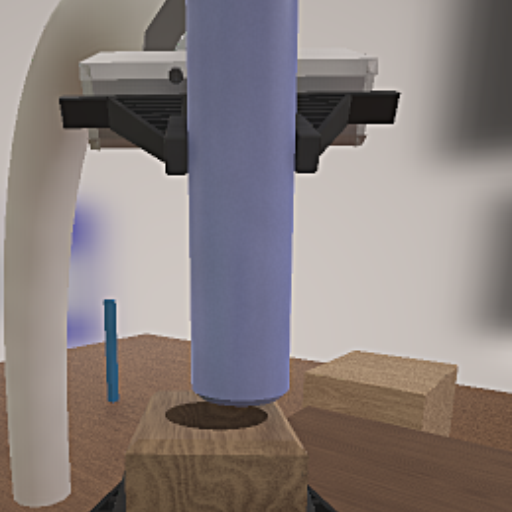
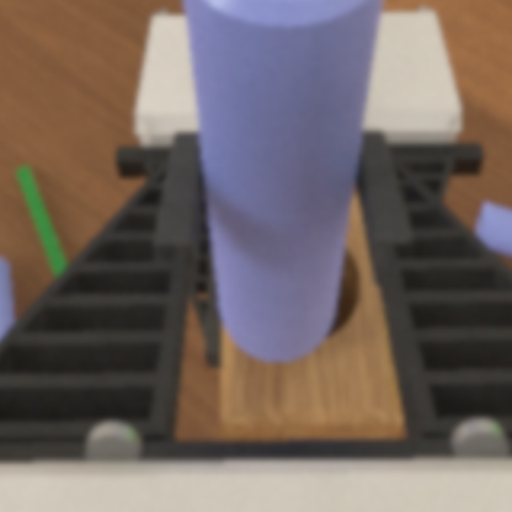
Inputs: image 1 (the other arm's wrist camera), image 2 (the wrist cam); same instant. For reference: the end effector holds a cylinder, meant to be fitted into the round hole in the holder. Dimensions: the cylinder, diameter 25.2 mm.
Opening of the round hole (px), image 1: (216, 414)
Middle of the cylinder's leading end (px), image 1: (239, 394)
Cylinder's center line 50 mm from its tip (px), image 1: (240, 193)
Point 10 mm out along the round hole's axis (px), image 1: (216, 374)
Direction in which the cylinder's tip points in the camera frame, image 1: [0.01, 0.98, 0.19]
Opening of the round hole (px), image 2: (304, 281)
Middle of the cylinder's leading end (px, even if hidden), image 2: (277, 302)
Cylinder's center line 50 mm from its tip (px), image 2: (279, 193)
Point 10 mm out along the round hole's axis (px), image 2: (305, 264)
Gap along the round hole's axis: 3.7 mm
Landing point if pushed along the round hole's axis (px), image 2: (277, 308)
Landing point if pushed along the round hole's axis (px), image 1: (239, 408)
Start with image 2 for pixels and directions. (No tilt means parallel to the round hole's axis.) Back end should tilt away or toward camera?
toward
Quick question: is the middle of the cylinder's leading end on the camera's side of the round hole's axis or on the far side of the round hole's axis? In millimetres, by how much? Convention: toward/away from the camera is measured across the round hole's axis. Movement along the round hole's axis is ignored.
Camera's side, 6.1 mm
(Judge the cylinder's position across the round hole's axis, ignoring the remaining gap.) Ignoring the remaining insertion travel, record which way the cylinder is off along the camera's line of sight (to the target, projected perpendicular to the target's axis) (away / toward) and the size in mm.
Toward, 6.1 mm
